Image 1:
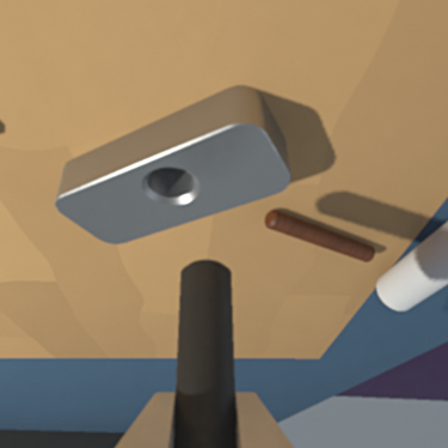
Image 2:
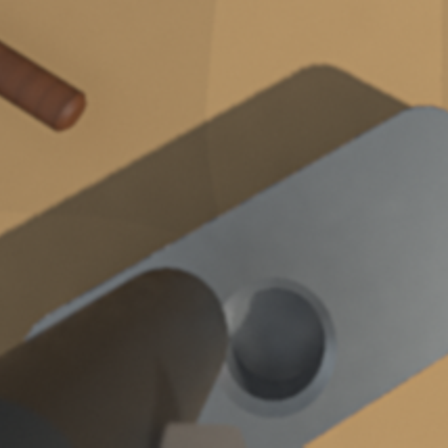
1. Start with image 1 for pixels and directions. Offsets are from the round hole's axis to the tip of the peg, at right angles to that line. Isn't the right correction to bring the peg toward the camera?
Yes
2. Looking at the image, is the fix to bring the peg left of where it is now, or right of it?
The fix is to bring it left.
